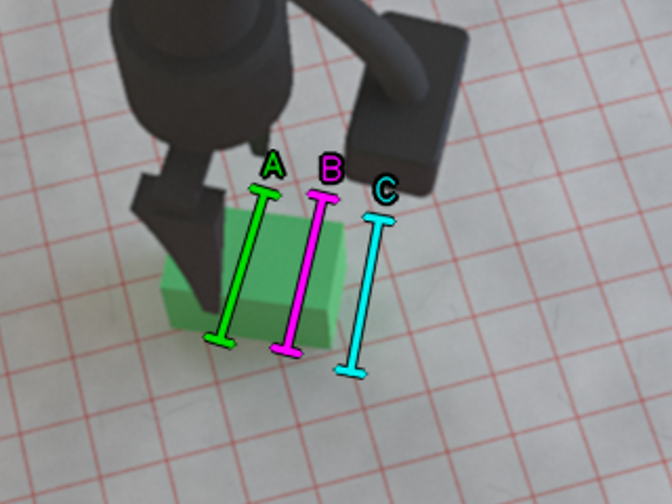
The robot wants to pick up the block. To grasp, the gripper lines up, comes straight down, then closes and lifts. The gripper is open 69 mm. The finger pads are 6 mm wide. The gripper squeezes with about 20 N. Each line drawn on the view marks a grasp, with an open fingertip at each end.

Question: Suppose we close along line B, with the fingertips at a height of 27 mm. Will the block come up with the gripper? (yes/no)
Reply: yes
